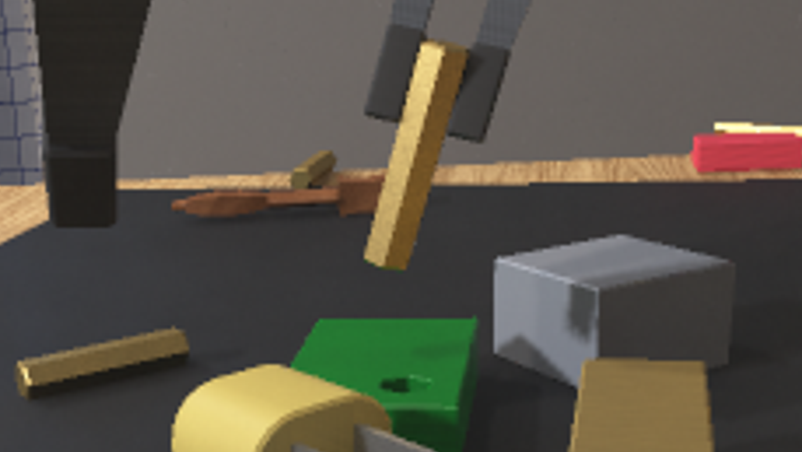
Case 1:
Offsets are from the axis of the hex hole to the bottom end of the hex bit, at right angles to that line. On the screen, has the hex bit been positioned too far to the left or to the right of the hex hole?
It has been positioned too far to the left.
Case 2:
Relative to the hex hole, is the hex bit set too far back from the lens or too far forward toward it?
Too far back from the lens, 12.5 mm.
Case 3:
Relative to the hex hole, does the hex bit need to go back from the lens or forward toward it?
Forward toward the lens, 12.5 mm.
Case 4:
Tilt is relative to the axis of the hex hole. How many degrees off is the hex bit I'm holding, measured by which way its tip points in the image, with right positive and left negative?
-16°
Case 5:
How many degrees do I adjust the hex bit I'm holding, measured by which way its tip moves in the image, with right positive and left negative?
16°
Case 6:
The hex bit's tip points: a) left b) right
a
